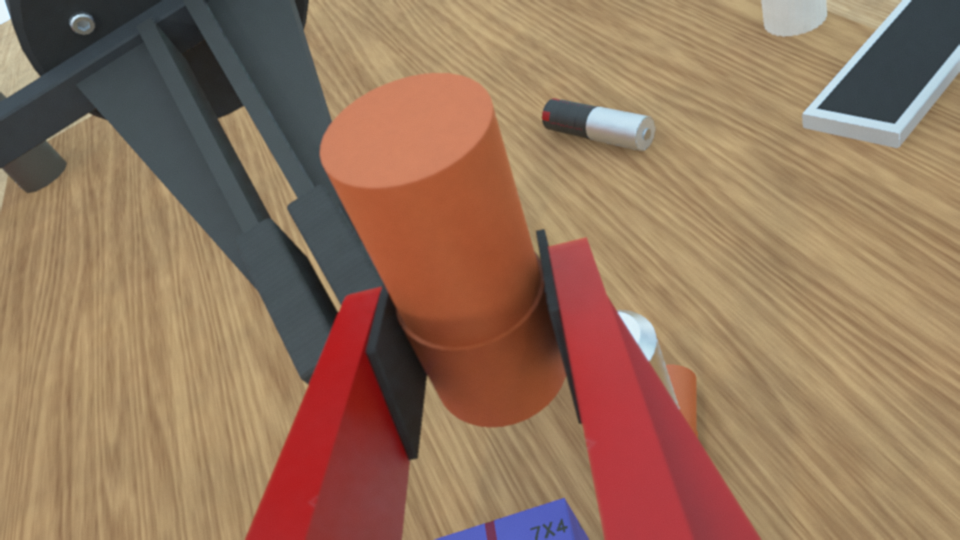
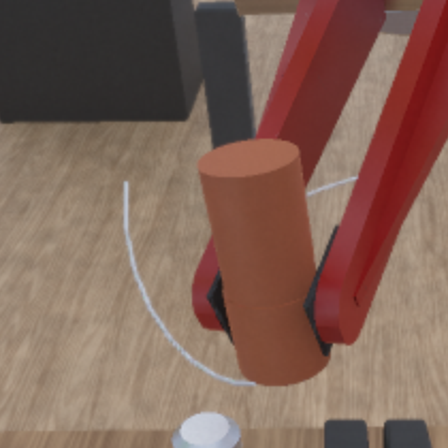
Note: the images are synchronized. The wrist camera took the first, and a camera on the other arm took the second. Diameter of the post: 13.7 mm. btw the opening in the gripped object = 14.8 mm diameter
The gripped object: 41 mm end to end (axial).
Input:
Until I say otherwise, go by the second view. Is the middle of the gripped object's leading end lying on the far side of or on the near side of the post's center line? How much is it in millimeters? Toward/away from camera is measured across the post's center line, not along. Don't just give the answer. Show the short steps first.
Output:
The second view: bottom at [285, 360], post at [204, 428]
The first view: bottom at [501, 368], post at [608, 336]
Let g be the gap along the axis, d the offset away from the second view's camera, and s the offset to the right in the second view
s ≈ 17.4 mm
In the second view it looks 10.3 mm out along the axis: 0.75 g + 0.67 d - 0.05 s = 10.3
In the first view it looks 0.9 mm out along the axis: 0.64 g - 0.7 d - 0.33 s = 0.9
Solving: g = 12.9 mm, d = 2.3 mm
=> 2.3 mm to the far side

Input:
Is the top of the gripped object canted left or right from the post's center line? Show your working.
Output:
Bottom at [285, 360]
30 mm back along its center line: [259, 217]
If it were straight, that would be at [272, 222]
The difference has a component of 12.3 px left
At about 5.8 px/mm, that's 12.3 / 5.8 = 2.1 mm
Its top leans asin(2.1 / 30) = 4° that way, so its bottom points right
=> left

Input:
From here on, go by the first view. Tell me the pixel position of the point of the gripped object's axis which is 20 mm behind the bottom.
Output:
[462, 270]

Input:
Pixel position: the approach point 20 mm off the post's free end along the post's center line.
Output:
[573, 246]

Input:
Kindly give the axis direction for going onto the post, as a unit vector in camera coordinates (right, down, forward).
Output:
[0.35, 0.66, 0.66]

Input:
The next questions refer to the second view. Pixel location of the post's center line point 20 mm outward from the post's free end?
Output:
[190, 349]

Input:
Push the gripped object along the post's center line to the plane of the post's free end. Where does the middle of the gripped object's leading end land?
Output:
[289, 409]

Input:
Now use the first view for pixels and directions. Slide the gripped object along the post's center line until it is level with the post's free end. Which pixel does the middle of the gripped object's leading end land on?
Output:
[530, 419]
